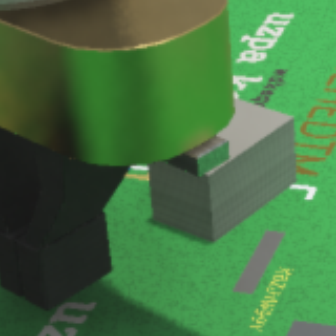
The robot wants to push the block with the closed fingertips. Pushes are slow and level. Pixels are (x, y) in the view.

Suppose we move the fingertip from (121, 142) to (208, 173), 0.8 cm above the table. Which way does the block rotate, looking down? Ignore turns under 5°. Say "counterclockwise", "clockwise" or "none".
none

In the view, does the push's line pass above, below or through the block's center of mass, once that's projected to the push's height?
Through it

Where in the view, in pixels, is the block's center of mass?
(224, 167)
